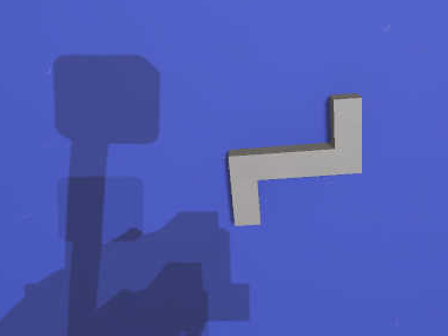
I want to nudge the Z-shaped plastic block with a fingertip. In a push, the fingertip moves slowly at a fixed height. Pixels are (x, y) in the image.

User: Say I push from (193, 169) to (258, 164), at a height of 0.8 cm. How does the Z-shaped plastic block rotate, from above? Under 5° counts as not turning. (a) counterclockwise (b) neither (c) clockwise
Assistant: b
